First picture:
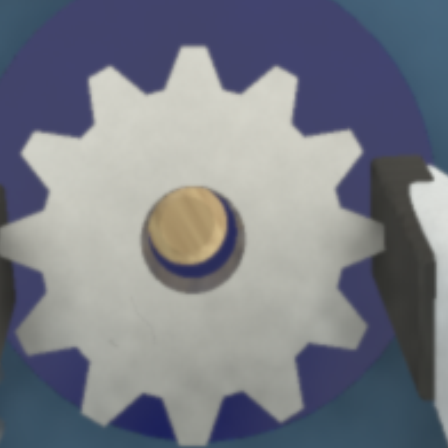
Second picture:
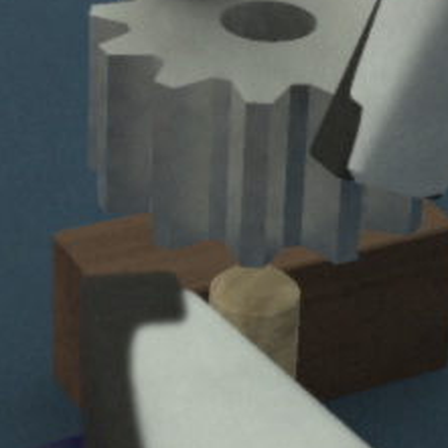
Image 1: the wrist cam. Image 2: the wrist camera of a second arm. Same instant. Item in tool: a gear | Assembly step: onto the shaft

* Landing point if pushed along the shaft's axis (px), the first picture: x=192, y=228
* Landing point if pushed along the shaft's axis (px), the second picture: x=256, y=275
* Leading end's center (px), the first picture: x=192, y=232
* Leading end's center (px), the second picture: x=261, y=175
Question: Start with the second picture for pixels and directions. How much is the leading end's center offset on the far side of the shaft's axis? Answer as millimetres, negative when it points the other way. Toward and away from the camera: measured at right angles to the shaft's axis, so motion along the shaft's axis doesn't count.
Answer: 1
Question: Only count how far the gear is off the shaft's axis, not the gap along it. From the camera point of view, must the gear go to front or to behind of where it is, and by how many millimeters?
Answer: To front, 1 mm
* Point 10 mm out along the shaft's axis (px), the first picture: x=187, y=226
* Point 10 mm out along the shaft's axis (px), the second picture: x=258, y=218
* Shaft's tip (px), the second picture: x=255, y=279
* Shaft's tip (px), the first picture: x=187, y=224
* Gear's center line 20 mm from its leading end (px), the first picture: x=193, y=238
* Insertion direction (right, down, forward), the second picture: [0.00, 0.92, 0.39]
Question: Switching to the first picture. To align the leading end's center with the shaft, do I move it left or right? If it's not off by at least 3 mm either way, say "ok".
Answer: ok
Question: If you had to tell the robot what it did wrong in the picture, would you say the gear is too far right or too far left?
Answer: I'd say it's too far right.
